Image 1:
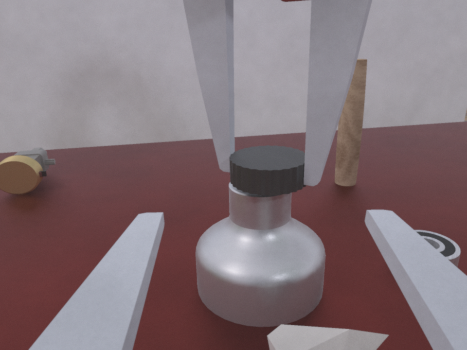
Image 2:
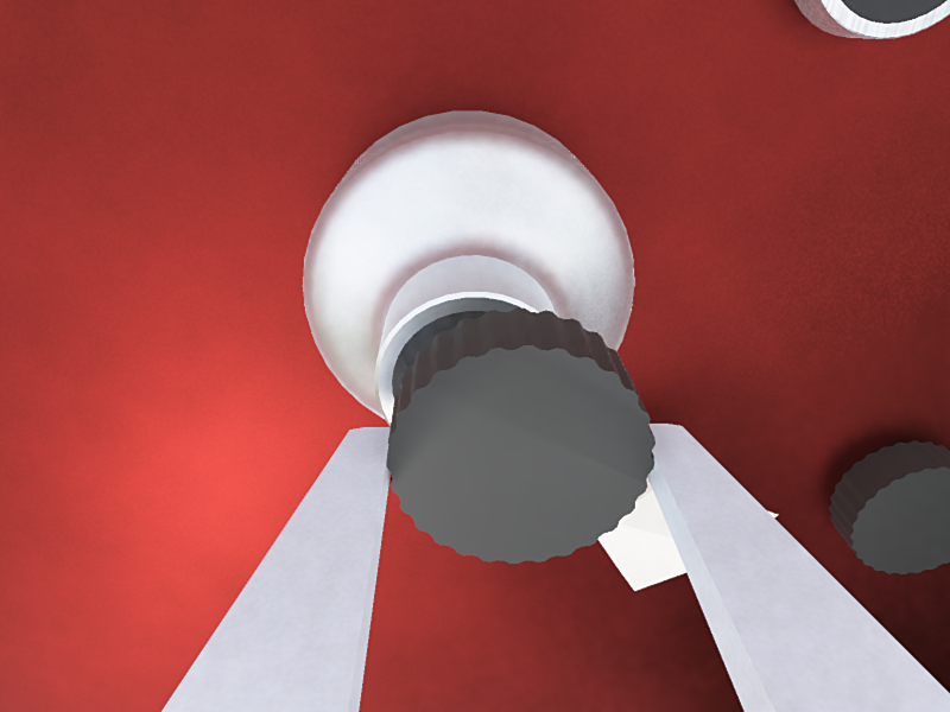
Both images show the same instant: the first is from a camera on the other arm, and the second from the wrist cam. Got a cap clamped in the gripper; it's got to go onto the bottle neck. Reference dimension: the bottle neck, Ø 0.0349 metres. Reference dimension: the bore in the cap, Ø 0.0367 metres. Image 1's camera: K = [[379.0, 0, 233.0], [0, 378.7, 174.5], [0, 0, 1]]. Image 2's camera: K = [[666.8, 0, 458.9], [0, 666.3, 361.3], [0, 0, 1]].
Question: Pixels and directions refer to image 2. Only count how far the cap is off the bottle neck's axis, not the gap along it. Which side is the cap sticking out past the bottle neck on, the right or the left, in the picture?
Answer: right
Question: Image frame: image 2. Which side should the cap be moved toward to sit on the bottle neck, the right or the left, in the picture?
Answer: left
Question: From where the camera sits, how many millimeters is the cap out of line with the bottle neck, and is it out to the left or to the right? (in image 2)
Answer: 6 mm, to the right
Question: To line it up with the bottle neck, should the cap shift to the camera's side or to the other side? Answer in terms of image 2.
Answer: the camera's side
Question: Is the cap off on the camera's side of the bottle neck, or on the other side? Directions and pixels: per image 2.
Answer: the other side
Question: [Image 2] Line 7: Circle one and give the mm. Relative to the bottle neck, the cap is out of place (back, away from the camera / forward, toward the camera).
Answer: Back, away from the camera, 5 mm
